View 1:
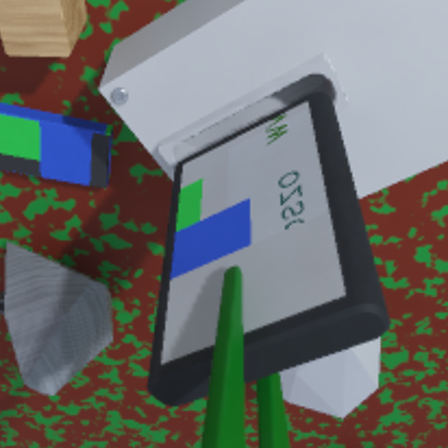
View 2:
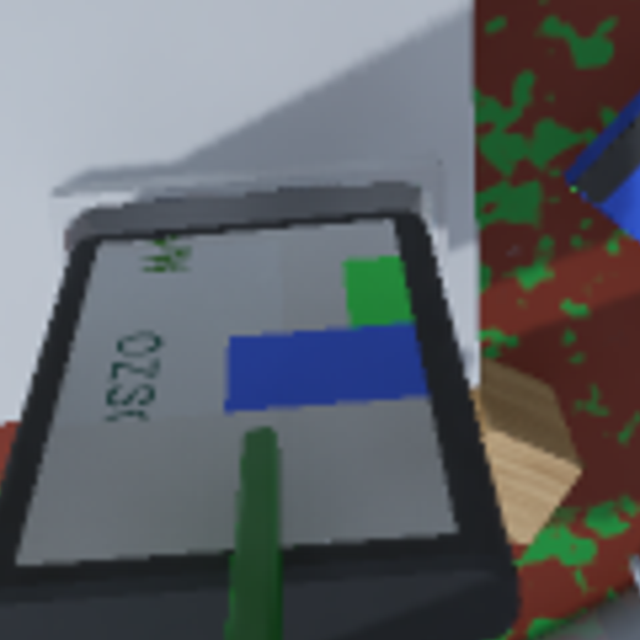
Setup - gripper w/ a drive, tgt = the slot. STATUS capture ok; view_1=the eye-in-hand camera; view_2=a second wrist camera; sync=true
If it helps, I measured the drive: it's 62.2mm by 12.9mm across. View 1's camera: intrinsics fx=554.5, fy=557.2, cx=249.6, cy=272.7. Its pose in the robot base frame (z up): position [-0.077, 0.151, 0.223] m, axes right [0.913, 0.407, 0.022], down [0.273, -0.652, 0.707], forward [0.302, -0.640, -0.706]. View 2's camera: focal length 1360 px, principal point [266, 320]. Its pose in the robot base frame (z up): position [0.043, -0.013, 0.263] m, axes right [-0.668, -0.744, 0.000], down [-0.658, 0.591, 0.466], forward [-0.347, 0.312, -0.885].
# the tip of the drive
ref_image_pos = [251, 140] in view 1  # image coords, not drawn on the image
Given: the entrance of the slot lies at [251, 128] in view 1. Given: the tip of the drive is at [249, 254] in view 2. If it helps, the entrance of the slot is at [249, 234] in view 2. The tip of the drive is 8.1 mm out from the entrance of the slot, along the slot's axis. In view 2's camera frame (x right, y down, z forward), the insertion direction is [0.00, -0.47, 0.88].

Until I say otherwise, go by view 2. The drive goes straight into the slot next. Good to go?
Yes. It's lined up and straight, so slide it straight in.

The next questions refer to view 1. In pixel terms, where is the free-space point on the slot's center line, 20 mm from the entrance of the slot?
[252, 159]

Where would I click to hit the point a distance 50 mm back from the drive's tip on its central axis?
[255, 233]

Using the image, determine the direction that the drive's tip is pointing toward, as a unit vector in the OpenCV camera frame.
[-0.02, -0.71, 0.71]

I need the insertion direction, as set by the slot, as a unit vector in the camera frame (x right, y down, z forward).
[-0.02, -0.71, 0.71]

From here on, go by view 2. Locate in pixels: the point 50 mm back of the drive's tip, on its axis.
[245, 405]

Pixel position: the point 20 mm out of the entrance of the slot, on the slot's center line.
[248, 284]

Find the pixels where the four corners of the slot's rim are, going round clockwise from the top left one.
[63, 210], [429, 179], [432, 258], [77, 287]

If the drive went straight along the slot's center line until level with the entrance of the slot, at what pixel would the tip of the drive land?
[249, 234]

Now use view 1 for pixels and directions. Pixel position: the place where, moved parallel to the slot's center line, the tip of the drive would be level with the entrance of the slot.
[251, 128]

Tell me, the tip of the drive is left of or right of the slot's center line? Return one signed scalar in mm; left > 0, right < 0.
0
